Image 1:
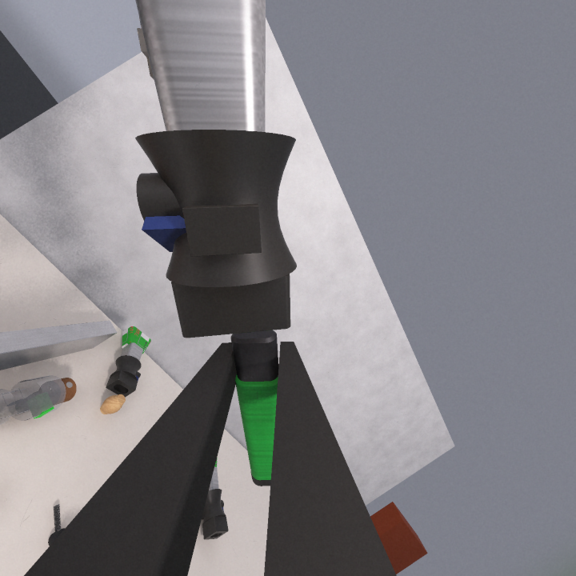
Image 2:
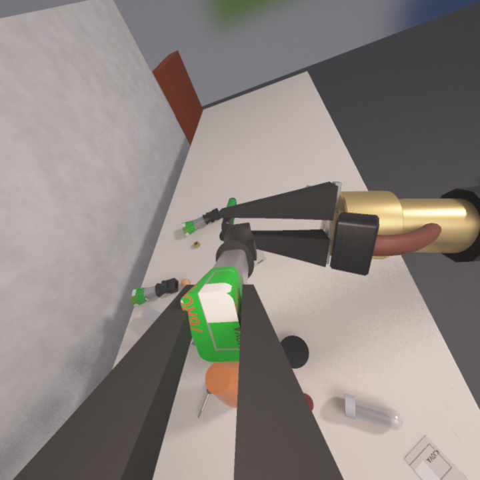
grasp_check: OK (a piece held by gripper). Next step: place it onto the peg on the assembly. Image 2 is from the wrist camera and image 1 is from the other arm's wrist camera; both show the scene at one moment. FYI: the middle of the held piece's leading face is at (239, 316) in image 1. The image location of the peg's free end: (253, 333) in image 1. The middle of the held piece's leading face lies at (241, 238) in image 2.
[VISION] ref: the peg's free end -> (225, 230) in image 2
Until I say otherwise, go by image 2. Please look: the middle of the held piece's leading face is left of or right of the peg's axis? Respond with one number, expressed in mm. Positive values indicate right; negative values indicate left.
17

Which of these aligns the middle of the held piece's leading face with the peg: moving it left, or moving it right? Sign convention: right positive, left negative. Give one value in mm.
-17

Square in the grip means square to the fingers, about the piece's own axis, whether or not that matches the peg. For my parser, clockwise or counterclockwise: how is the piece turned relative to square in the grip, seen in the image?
counterclockwise

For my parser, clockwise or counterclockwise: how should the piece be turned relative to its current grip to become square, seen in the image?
clockwise

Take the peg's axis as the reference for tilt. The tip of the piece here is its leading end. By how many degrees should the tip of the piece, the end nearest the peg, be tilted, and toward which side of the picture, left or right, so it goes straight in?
5° to the left

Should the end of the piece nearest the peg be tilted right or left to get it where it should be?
left

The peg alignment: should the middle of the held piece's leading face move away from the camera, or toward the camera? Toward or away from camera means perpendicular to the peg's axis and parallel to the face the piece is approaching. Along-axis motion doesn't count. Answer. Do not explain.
Away

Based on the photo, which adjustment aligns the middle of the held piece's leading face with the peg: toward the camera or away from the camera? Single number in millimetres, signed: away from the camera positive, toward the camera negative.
3

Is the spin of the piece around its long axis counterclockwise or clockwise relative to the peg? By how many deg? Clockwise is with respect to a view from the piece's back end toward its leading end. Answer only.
Counterclockwise, 9°

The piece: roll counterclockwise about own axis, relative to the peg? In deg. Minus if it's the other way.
9
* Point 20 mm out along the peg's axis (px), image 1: (248, 288)
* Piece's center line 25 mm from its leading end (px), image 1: (230, 232)
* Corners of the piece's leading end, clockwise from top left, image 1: (195, 306), (282, 299), (291, 329), (181, 339)
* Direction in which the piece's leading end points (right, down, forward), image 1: [0.02, 0.92, 0.39]
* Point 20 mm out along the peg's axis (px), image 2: (223, 238)
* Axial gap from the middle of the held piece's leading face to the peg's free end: 19 mm
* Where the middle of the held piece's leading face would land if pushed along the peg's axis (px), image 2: (242, 230)
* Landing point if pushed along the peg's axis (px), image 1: (246, 364)
